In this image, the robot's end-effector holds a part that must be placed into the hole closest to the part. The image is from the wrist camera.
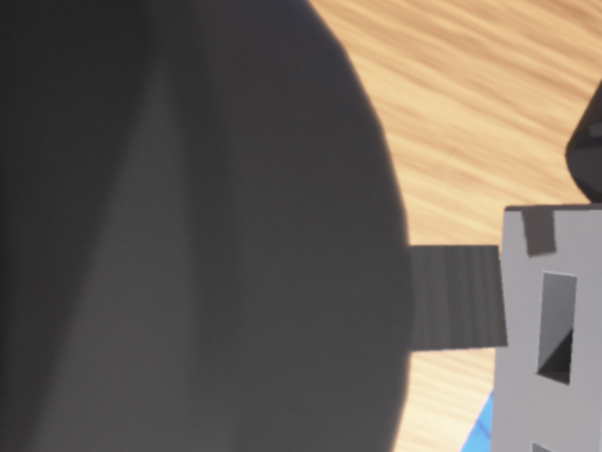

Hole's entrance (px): (554, 326)
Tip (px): (488, 298)
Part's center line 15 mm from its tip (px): (418, 300)
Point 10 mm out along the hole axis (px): (508, 326)
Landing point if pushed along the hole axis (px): (555, 298)
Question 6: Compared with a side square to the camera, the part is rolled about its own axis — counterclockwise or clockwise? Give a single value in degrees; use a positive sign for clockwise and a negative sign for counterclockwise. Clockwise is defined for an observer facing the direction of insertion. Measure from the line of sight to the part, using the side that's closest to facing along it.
-6
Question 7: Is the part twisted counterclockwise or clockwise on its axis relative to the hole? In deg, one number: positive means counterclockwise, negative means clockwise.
+13
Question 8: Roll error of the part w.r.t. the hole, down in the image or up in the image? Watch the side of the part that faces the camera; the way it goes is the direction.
Up
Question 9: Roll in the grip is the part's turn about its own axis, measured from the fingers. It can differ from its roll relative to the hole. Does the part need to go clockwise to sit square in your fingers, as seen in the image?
Yes
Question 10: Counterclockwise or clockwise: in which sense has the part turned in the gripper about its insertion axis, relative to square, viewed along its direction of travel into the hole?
Counterclockwise
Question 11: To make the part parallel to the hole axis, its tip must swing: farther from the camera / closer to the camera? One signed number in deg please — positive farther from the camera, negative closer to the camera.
-4
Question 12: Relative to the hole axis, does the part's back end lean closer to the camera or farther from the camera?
Closer
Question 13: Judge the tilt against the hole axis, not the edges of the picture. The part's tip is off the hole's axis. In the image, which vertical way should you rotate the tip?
Down
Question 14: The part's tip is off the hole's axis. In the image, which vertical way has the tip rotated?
Up
